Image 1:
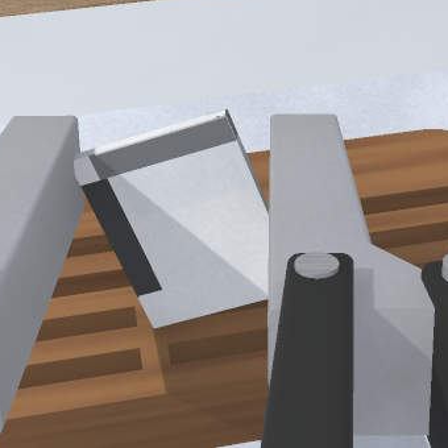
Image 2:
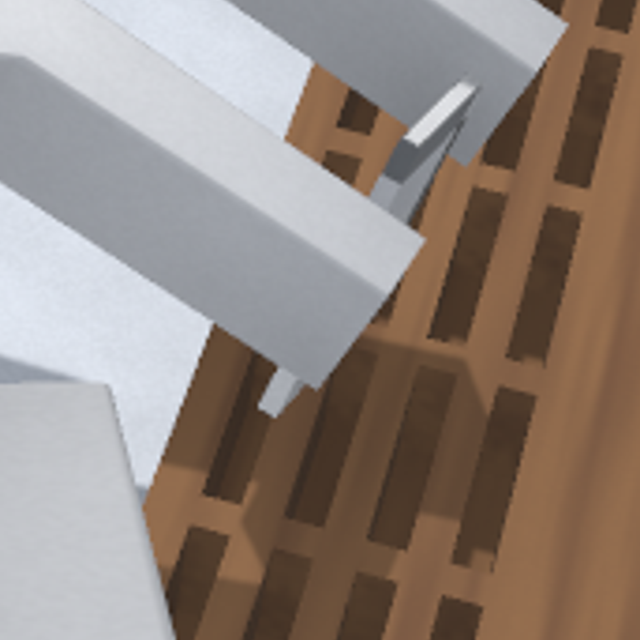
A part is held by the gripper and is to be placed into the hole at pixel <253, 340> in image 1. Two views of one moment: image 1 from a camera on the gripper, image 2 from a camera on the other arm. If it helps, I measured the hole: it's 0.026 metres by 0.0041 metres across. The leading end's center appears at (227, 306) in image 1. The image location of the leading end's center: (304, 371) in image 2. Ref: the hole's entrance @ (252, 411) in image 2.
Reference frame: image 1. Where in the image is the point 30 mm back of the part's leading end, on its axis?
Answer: (152, 146)

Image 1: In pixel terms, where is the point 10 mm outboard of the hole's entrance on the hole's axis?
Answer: (252, 297)

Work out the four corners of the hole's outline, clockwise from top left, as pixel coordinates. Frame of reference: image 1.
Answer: (167, 343), (333, 317), (339, 338), (170, 365)

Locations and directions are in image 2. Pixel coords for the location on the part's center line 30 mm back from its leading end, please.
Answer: (436, 124)

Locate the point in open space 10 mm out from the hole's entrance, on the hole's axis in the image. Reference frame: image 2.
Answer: (265, 340)

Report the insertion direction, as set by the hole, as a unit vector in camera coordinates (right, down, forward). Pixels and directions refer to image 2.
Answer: [-0.05, 0.72, 0.69]

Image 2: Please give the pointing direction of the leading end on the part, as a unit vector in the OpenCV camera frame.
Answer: [-0.36, 0.79, 0.49]

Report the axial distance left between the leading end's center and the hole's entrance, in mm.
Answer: 4.2 mm

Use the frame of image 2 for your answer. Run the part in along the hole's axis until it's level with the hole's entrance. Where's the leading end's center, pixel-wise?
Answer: (298, 400)

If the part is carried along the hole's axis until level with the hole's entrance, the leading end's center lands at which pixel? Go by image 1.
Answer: (228, 323)

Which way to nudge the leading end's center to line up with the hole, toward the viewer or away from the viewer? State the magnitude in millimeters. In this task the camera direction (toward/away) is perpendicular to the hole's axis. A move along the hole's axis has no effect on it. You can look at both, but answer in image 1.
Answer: Toward, 3.6 mm

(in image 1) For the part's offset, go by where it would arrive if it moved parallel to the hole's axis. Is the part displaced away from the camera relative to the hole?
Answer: Yes

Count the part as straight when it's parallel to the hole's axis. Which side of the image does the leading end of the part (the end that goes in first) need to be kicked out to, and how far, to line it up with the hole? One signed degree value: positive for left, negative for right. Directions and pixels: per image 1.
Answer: 18°

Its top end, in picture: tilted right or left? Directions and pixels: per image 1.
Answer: left

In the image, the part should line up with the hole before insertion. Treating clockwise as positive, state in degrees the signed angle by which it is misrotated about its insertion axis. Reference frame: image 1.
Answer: +11°

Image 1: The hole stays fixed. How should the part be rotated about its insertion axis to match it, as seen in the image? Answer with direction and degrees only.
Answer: counterclockwise 11 degrees

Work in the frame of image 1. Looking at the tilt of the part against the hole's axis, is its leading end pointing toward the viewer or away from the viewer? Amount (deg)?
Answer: Toward, 12 degrees

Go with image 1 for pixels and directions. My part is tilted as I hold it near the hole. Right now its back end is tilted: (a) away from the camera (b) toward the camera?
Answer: a

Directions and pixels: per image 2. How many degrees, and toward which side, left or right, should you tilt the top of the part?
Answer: 15 degrees, left

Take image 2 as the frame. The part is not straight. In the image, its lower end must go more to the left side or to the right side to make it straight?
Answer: right
